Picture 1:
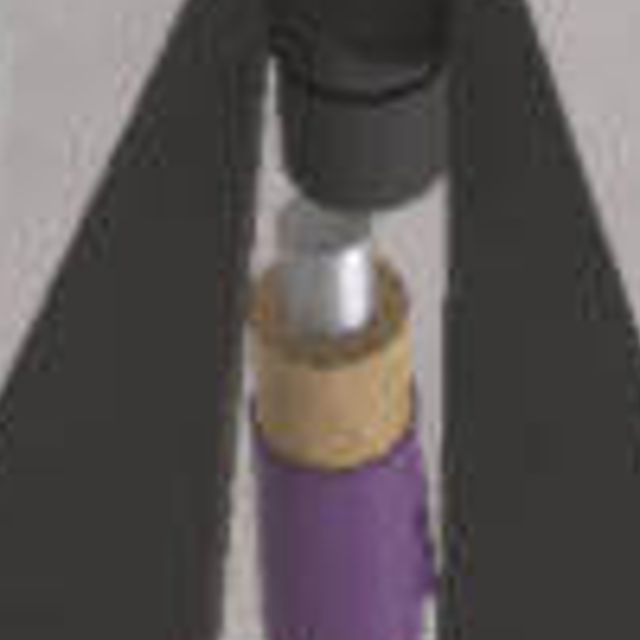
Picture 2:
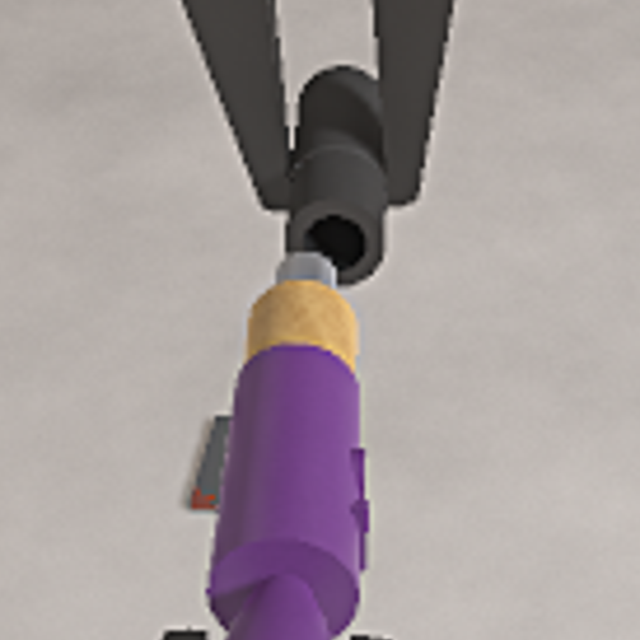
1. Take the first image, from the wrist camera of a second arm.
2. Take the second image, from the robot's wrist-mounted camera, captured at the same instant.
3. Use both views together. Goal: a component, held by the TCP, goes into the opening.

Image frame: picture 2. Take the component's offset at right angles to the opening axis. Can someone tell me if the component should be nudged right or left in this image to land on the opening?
It should be nudged right.
